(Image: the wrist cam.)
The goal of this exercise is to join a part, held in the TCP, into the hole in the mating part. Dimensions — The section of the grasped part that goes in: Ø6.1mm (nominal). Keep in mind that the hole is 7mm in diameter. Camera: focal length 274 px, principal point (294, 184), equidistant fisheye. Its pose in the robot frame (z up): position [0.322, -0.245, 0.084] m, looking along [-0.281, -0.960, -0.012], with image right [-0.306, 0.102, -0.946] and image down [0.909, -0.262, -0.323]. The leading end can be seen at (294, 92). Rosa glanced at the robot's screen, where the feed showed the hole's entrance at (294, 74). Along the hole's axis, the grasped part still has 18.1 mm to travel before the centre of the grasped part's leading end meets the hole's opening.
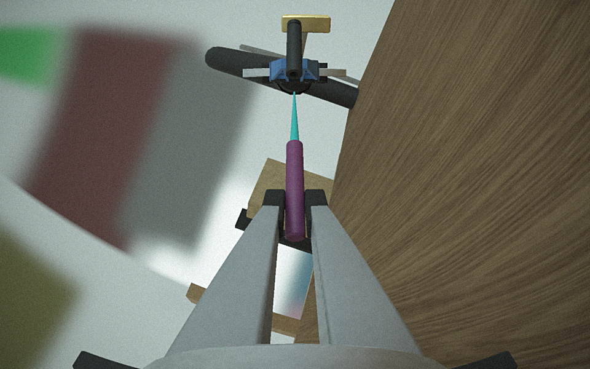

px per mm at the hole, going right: 1.3
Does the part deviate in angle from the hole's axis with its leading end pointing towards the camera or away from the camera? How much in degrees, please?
away, 19°
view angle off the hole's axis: 52°
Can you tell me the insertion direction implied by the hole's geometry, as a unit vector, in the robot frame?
[-0.95, 0.00, 0.31]
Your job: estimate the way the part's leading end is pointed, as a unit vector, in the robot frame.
[-0.91, -0.33, 0.26]
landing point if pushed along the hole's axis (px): (294, 73)
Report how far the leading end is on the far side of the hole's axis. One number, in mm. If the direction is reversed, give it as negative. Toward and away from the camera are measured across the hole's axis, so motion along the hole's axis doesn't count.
-1.2
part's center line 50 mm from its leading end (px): (294, 139)
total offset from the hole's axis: 1.2 mm
